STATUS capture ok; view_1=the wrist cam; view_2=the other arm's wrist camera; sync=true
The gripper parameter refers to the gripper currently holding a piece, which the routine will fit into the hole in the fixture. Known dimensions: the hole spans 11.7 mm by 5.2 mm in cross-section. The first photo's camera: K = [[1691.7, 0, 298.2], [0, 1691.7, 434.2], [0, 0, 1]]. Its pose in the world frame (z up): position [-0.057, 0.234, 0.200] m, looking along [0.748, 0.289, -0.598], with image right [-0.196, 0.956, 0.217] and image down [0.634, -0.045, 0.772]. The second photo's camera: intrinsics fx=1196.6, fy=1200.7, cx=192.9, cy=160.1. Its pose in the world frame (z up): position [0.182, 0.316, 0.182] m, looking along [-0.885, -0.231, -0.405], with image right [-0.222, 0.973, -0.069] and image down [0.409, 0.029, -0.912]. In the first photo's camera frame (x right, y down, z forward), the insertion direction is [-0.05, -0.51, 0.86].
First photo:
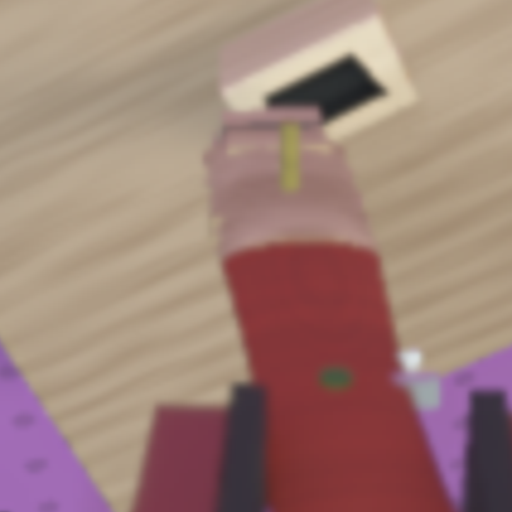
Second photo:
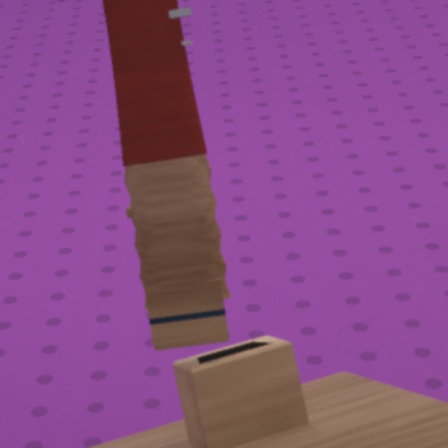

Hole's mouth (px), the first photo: (320, 97)
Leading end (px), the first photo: (269, 132)
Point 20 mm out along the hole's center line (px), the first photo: (334, 183)
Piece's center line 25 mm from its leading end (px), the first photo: (298, 252)
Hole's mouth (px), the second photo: (231, 351)
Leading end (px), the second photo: (194, 342)
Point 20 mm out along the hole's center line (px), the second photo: (202, 216)
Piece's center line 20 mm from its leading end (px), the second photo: (172, 205)
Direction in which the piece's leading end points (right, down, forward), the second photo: [0.16, 0.99, 0.05]
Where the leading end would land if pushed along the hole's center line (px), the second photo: (198, 360)
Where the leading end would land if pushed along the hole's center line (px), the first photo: (268, 122)
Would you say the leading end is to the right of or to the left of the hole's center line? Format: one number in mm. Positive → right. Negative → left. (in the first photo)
-4.9
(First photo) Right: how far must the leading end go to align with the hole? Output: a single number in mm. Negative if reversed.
4.9
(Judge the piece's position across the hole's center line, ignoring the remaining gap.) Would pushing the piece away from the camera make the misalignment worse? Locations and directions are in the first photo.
Yes
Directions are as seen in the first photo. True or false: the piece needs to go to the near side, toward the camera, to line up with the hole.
True
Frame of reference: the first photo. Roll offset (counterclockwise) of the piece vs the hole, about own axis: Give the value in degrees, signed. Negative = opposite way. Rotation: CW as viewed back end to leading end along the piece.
-27
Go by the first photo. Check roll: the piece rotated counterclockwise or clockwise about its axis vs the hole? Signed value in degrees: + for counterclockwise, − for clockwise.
-27
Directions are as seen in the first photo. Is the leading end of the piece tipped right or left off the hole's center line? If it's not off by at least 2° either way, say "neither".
Left
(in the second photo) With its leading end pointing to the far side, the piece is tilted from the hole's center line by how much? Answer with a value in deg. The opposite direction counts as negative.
1
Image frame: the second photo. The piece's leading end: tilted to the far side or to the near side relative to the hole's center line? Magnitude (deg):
1° to the far side
